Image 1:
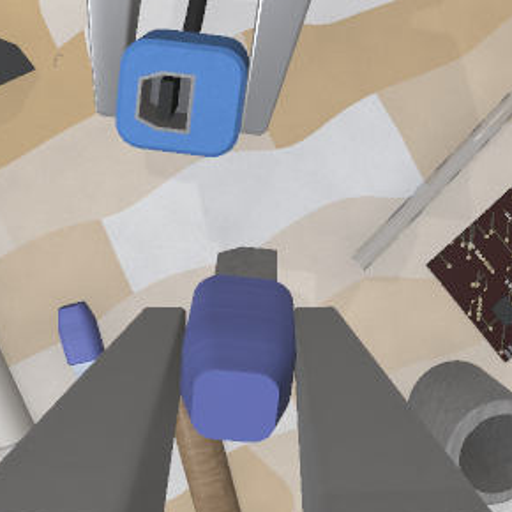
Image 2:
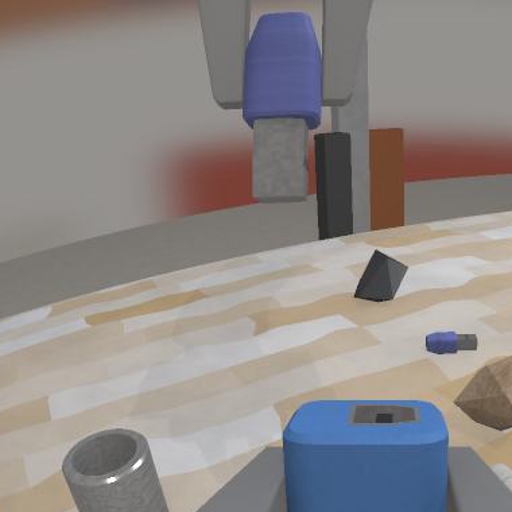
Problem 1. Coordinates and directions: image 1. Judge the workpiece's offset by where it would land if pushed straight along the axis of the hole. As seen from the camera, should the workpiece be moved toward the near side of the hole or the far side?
near
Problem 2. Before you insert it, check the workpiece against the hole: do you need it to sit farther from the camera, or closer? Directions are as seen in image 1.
Closer
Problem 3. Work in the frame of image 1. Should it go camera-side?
Yes.
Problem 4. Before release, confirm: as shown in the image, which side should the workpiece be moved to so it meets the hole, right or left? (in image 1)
Left
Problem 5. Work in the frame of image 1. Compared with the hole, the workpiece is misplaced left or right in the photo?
Right
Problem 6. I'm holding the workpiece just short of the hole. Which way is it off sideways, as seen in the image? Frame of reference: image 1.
Right.
